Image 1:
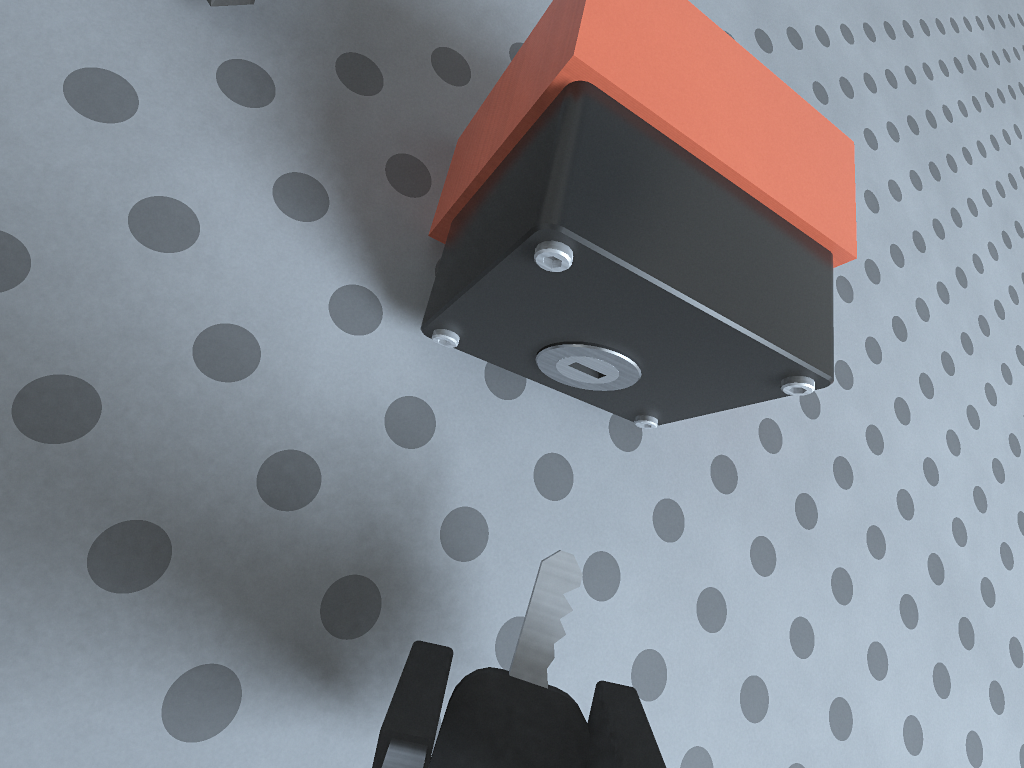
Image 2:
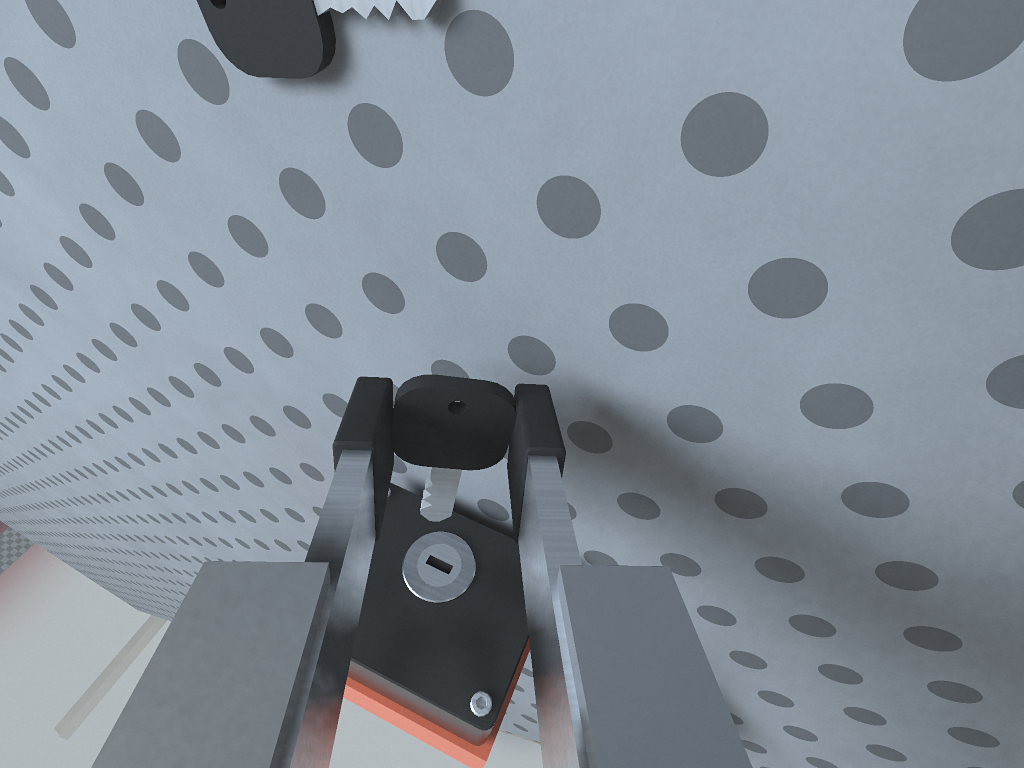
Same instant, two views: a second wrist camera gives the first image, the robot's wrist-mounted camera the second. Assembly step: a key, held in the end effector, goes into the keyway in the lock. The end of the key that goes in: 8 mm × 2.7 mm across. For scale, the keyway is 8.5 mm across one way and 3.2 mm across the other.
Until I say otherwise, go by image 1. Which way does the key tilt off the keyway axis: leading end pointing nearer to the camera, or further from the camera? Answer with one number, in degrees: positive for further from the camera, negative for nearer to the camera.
-5
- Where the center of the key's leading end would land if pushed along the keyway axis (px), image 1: (596, 366)
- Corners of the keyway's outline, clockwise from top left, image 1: (567, 365), (576, 361), (606, 375), (597, 378)
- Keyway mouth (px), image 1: (587, 370)
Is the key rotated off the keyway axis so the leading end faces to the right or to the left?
Right
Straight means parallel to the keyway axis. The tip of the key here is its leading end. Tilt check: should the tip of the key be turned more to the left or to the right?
left
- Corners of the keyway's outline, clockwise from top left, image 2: (430, 554), (453, 566), (448, 574), (425, 563)
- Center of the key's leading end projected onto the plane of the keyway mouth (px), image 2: (434, 573)
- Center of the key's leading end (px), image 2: (434, 516)
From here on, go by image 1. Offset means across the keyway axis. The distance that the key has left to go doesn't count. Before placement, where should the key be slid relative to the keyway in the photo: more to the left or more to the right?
It should be slid more to the left.
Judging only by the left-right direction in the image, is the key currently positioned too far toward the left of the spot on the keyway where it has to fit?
No
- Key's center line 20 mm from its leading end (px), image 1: (535, 661)
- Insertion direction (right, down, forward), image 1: [0.20, -0.91, 0.36]
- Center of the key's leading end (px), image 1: (566, 552)
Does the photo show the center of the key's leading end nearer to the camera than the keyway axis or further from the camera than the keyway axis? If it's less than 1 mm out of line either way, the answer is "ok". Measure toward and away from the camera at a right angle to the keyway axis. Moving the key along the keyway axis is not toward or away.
Nearer
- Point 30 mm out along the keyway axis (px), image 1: (564, 504)
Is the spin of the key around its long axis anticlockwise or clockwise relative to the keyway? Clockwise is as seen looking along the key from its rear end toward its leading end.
Anticlockwise
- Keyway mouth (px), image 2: (439, 564)
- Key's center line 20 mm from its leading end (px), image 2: (443, 470)
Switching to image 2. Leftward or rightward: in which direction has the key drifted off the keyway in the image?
Leftward
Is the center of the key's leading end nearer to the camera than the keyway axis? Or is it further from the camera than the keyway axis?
Nearer
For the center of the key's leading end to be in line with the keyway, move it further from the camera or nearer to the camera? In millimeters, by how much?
2.9 mm further
